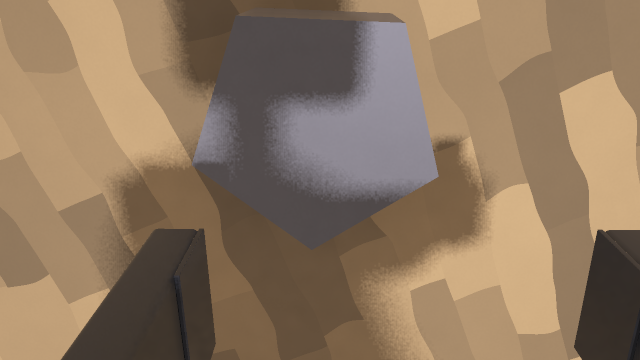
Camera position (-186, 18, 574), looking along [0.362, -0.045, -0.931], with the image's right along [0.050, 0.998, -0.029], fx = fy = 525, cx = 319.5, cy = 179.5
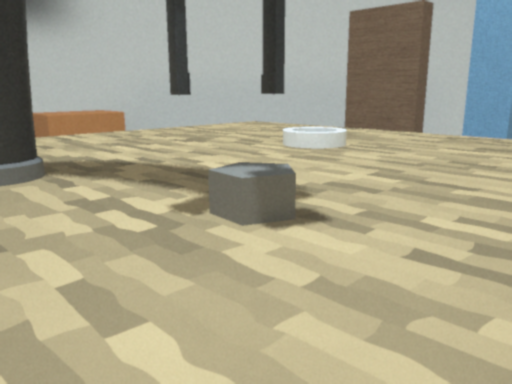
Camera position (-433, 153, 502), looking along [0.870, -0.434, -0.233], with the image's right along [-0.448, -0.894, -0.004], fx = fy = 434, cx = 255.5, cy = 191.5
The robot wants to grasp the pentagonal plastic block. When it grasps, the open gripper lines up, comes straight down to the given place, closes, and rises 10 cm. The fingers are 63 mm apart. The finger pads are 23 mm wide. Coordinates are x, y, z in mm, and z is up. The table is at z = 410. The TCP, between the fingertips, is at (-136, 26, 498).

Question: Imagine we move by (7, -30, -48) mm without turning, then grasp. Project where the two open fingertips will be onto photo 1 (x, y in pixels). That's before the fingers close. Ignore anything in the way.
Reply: (143, 214) and (382, 214)

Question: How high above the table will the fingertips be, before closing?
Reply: 40 mm

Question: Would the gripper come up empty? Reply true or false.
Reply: true
